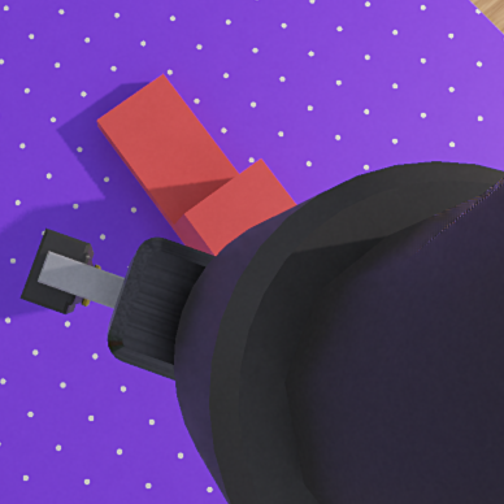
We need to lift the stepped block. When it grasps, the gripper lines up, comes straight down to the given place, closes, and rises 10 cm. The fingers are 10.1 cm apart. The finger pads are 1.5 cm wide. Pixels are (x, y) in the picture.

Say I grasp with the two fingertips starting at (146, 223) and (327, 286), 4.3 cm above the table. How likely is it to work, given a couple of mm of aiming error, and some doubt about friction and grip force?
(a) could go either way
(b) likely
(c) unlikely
a
